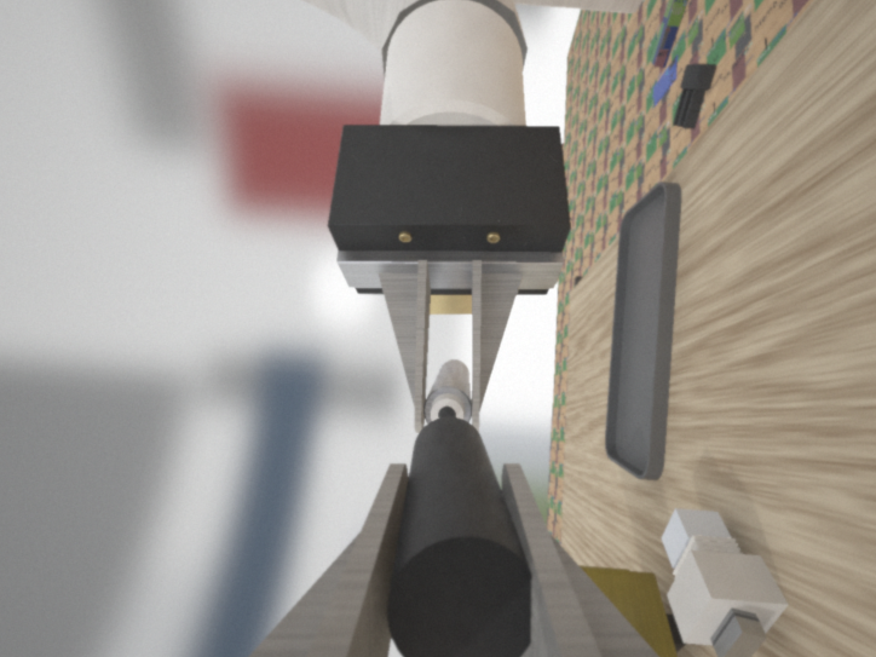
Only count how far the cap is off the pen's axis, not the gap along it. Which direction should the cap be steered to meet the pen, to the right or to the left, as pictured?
It should be steered to the left.
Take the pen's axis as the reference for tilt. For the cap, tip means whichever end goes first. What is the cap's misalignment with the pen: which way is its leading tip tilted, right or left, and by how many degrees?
Left, 4 degrees
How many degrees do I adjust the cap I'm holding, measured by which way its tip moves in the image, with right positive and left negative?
4°
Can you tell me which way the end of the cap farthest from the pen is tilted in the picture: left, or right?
Right
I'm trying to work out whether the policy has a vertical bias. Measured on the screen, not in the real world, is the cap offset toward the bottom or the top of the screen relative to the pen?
Top
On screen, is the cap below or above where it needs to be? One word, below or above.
above
